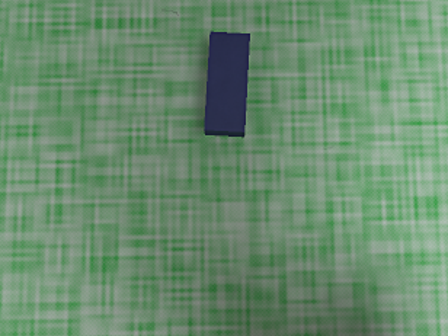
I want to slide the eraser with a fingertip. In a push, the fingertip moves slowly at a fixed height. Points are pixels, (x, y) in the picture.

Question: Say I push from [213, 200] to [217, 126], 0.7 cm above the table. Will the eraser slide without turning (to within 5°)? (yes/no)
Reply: yes
